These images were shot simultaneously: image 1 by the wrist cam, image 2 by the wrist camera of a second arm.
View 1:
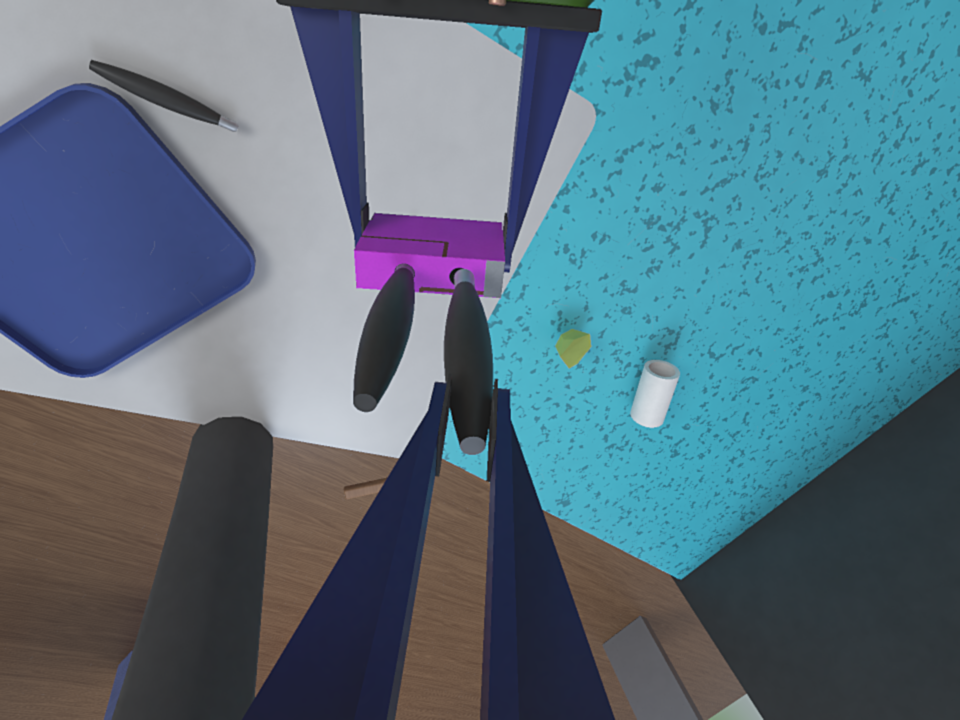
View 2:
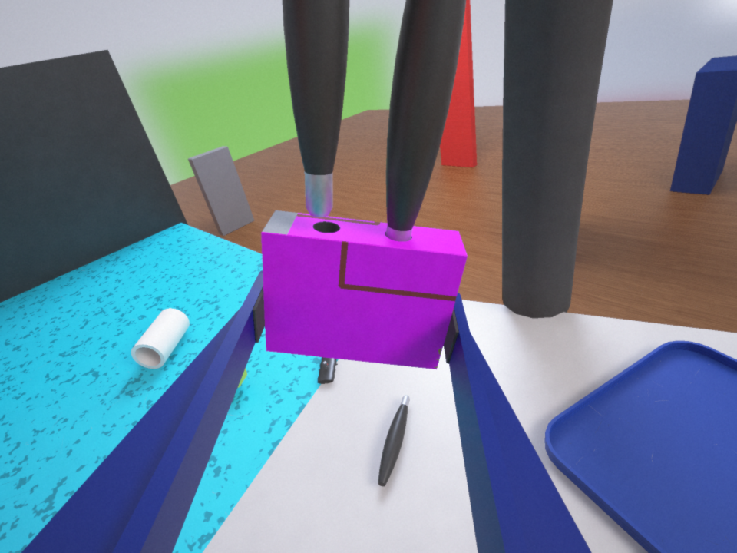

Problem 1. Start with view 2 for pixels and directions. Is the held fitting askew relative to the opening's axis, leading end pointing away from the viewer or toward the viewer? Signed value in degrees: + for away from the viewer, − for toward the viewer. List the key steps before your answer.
If it were straight, the held fitting would be seen about 67° from end-on
It's seen about 69° from end-on
Its back end leans 69 - 67 = 2° away from the viewer, so its leading end points toward the viewer
Answer: -2
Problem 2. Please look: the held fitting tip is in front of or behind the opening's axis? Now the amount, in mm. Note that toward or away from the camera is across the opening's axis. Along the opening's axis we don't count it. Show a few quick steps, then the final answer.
View 2: leading end at (319, 213), opening at (326, 227)
View 1: leading end at (464, 275), opening at (459, 277)
Let g be the gap along the axis, d the offset away from view 2's camera, and s the offset to the right in view 2
s ≈ -2.0 mm
In view 2 it looks 3.2 mm out along the axis: 0.91 g + 0.43 d = 3.2
In view 1 it looks -0.8 mm out along the axis: 0.42 g + 0.89 d + 0.14 s = -0.8
Solving: g = 4.9 mm, d = -2.9 mm
Answer: 2.9 mm in front
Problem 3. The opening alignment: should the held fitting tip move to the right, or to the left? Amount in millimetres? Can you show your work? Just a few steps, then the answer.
Leading end at (319, 213), opening at (326, 227)
Gap along the axis ≈ 4.9 mm
Pushed straight in, it lands at (318, 231)
Its miss has a component of 7.7 px to the left
Scale that way ≈ 3.82 px/mm
Offset = 7.7 / 3.82 = 2.0 mm
Answer: 2.0 mm right
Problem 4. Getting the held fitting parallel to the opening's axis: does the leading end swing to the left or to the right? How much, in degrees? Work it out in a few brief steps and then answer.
Leading end at (319, 213)
30 mm back along its center line: (317, 83)
If it were straight, that would be at (325, 84)
The difference has a component of 7.8 px to the left
At about 4.68 px/mm, that's 7.8 / 4.68 = 1.7 mm
Its back end leans asin(1.7 / 30) = 3° that way, so its leading end points to the right
Answer: 3° left
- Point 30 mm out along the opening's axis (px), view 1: (455, 318)
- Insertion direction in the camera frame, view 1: [0.01, -0.56, 0.83]
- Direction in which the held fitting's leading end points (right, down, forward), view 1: [-0.05, -0.59, 0.81]
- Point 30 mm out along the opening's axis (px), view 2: (333, 107)
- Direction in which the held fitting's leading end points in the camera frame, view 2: [-0.05, 0.87, 0.50]
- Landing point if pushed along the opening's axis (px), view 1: (464, 269)
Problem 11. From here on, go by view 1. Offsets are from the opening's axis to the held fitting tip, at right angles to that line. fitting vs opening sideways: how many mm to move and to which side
1.6 mm, left
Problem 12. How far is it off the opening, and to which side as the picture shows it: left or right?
1.6 mm to the right
